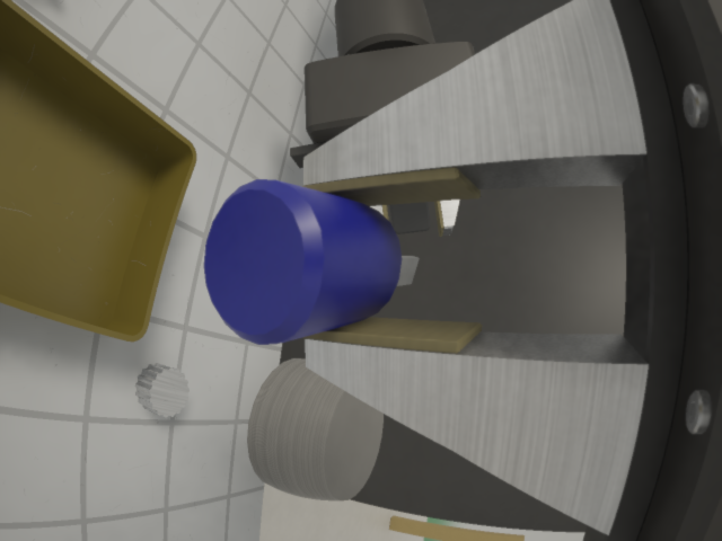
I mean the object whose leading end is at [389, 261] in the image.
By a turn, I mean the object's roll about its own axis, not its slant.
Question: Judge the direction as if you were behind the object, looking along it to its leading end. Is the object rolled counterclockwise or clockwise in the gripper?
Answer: Clockwise
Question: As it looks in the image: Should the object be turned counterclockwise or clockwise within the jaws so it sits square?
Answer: Counterclockwise
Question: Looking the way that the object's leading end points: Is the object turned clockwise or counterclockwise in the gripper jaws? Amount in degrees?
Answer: Clockwise, 18 degrees
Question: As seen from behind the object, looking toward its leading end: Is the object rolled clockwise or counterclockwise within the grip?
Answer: Clockwise
